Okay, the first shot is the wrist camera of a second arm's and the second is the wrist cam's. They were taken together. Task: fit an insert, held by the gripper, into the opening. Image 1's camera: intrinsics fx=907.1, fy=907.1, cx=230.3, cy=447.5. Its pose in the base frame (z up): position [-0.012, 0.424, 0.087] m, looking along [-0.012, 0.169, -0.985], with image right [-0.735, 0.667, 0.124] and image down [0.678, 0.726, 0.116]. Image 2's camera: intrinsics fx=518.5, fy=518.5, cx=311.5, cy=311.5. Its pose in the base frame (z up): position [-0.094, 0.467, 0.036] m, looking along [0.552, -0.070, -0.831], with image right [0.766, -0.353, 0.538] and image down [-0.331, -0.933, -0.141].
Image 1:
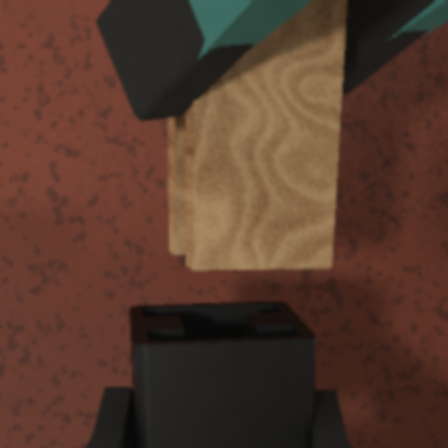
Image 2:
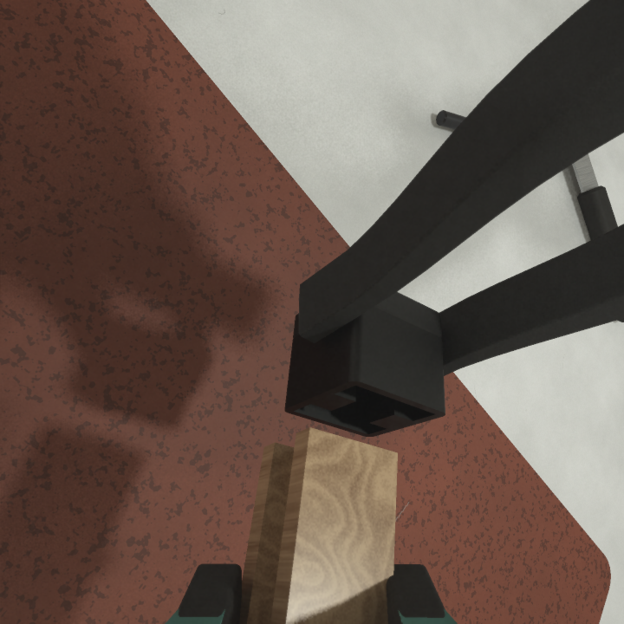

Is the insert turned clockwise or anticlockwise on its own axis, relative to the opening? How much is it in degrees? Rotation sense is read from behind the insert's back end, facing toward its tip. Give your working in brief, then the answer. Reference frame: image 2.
Across its tip, its midline runs from [285, 437] to [368, 461]
Matched to the opening, that would run from [287, 437] to [365, 461]
So it's rolled about 5° anticlockwise
=> 5 degrees anticlockwise
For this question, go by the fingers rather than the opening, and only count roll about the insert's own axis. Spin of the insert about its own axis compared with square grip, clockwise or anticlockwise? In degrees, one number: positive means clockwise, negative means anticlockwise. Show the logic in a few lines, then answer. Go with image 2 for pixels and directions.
Across its tip, its midline runs from [285, 437] to [368, 461]
Square in the fingers, that would run from [280, 444] to [377, 455]
So it's rolled about 30° clockwise
=> +30
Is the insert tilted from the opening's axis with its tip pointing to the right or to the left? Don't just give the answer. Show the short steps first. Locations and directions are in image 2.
Tip at [328, 449]
30 mm back along its center line: [312, 600]
If it were straight, that would be at [318, 601]
The difference has a component of 5.1 px to the left
At about 5.07 px/mm, that's 5.1 / 5.07 = 1.0 mm
Its back end leans asin(1.0 / 30) = 2° that way, so its tip points to the right
=> right
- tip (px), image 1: [246, 258]
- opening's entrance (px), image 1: [216, 320]
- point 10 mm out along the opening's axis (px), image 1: [216, 259]
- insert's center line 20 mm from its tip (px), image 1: [249, 130]
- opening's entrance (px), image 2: [362, 412]
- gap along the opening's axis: 9.1 mm
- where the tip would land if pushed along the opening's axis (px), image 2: [331, 411]
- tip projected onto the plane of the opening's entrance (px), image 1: [245, 313]
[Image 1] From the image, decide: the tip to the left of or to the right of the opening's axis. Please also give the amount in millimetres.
4.9 mm right
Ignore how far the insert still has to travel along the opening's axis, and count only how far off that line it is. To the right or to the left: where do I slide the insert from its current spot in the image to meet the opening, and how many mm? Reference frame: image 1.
To the left, 4.9 mm
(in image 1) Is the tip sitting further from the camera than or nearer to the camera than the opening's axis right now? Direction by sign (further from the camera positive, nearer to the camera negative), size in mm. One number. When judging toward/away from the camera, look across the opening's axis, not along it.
+5.6
